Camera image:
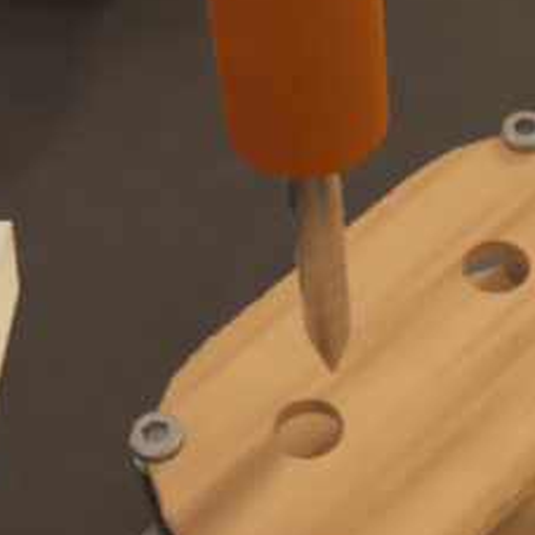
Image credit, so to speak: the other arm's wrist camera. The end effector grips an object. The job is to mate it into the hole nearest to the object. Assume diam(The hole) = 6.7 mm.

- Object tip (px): (332, 371)
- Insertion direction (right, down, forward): [0.09, 0.63, 0.77]

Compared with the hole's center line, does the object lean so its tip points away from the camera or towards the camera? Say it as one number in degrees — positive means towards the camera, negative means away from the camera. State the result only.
+1
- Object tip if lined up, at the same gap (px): (305, 412)

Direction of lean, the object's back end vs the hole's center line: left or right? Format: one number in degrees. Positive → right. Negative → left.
+1

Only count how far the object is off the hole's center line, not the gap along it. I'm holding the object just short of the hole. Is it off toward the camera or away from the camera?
It's off away from the camera.

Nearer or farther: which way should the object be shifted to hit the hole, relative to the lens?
Nearer
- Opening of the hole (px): (307, 428)
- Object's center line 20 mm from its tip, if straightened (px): (312, 228)
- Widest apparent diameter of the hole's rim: 73 px
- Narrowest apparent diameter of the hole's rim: 60 px
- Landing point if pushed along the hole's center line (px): (335, 387)
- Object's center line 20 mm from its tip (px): (318, 226)
